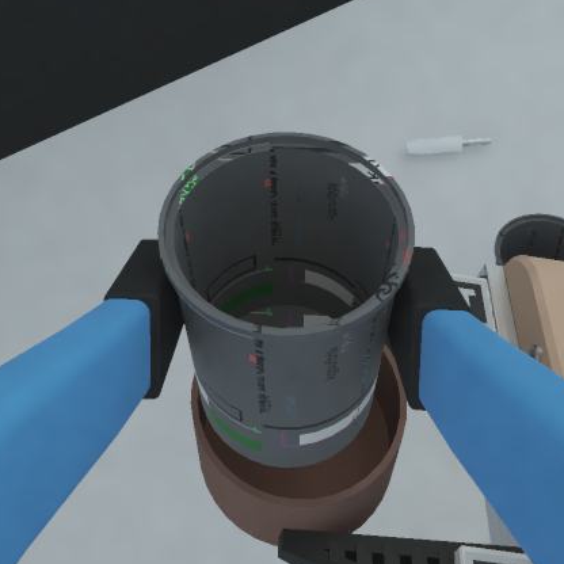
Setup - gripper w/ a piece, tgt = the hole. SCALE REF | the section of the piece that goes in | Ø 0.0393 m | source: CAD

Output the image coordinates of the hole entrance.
(298, 392)

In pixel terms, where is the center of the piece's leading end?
(286, 378)

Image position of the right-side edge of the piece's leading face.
(373, 383)

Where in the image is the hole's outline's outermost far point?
(301, 305)

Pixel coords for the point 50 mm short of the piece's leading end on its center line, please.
(285, 244)

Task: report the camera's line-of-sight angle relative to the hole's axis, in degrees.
26°

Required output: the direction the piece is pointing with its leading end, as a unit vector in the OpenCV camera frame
[0.04, 0.72, 0.69]

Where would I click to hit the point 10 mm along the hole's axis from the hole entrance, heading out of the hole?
(299, 371)

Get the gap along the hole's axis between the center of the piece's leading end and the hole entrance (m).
0.004 m

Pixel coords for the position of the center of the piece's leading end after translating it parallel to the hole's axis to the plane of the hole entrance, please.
(285, 386)

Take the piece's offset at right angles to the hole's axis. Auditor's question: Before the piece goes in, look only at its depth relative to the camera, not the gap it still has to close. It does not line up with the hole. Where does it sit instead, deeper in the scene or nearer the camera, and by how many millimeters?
Deeper in the scene, 1 mm

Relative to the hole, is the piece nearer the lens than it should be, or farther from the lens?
Farther

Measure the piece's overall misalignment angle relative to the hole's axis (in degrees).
1°
